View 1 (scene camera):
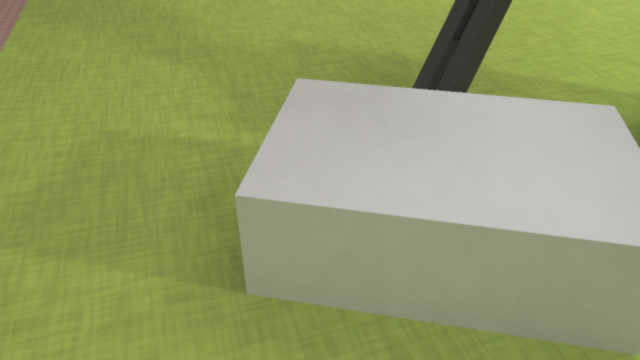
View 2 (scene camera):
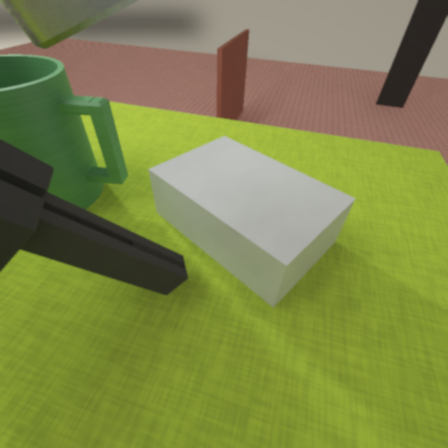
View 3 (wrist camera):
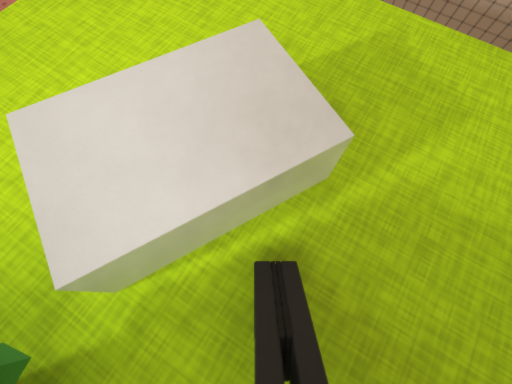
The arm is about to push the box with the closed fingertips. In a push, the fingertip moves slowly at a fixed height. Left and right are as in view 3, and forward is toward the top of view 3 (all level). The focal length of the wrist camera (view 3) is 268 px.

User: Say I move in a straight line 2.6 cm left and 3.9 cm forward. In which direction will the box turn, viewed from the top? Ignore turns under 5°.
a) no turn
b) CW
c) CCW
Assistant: a

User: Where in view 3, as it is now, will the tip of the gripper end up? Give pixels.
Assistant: (217, 193)

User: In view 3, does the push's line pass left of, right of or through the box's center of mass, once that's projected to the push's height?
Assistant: Through it
